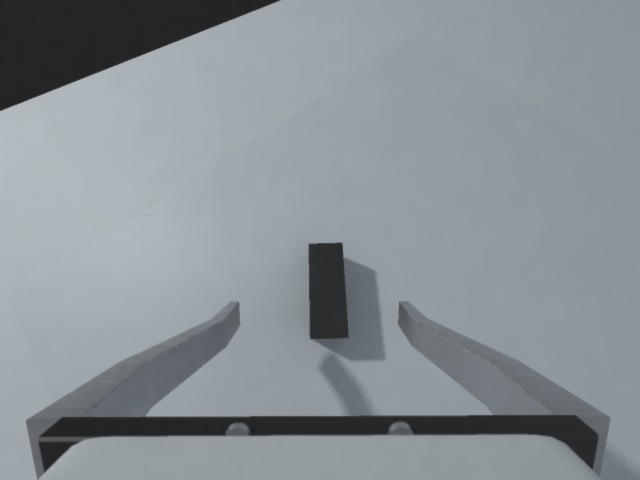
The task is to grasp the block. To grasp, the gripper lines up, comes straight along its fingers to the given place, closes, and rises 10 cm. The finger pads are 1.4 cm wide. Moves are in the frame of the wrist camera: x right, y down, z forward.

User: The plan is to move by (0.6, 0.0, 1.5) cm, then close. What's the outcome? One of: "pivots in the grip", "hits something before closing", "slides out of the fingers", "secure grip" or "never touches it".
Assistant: never touches it

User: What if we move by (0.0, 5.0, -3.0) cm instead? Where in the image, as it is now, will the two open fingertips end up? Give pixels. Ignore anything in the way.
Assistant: (217, 455) and (420, 454)

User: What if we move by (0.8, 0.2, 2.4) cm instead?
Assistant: (265, 305) and (399, 305)

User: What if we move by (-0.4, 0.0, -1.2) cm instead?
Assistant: (224, 320) and (398, 320)

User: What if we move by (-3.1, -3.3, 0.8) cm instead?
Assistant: (187, 250) and (338, 250)

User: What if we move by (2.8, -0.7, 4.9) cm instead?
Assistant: (300, 284) and (416, 283)

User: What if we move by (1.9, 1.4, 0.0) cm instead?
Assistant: (276, 340) and (435, 340)

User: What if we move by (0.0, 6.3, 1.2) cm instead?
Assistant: (246, 417) and (392, 417)
